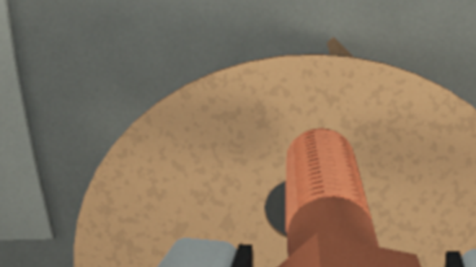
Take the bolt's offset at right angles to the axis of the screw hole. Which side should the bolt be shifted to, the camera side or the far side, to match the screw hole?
The far side, 19.0 mm.
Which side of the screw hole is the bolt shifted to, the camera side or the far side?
The camera side, 19.0 mm.
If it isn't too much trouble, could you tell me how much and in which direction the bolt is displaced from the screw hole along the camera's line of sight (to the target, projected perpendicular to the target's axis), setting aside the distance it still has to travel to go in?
19.0 mm toward the camera
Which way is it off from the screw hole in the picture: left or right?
Right
